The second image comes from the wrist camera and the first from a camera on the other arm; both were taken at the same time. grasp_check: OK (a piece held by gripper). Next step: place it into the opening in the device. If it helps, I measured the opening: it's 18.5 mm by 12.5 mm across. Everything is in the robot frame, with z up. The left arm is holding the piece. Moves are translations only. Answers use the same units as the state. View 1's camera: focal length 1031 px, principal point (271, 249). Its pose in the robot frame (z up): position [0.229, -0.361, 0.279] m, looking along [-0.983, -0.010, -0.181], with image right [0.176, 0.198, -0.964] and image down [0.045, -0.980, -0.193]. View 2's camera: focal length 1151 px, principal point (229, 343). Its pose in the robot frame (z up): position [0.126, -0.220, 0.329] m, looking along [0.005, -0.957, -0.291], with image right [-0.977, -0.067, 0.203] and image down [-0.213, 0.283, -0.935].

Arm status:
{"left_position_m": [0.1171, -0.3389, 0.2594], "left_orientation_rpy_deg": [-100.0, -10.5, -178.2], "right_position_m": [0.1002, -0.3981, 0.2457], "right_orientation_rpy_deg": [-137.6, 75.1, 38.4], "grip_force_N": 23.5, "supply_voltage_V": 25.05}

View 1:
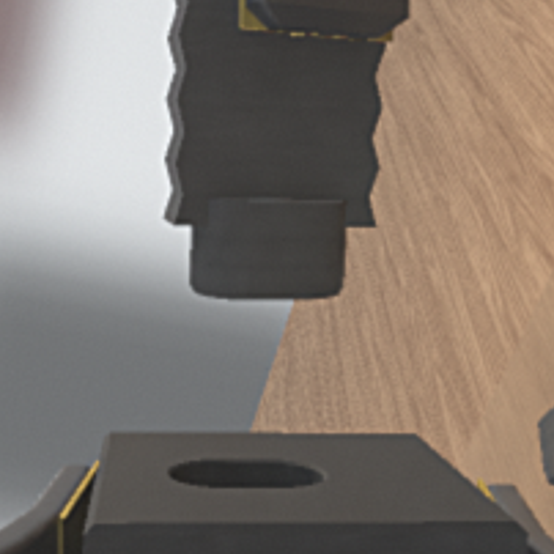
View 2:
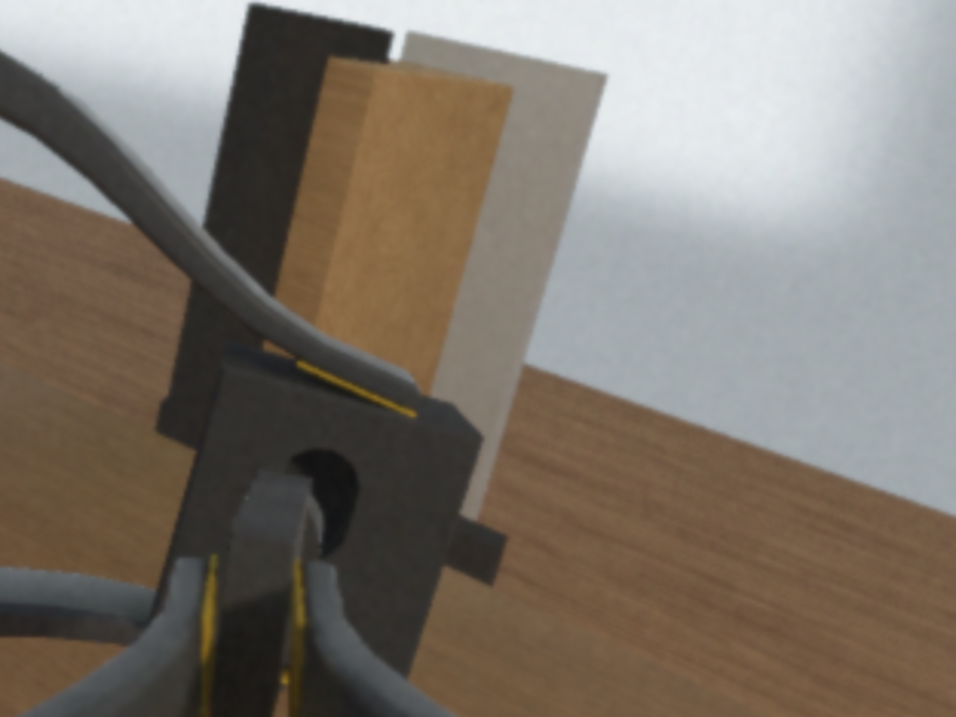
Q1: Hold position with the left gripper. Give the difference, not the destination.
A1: [0.0000, 0.0000, 0.0000]
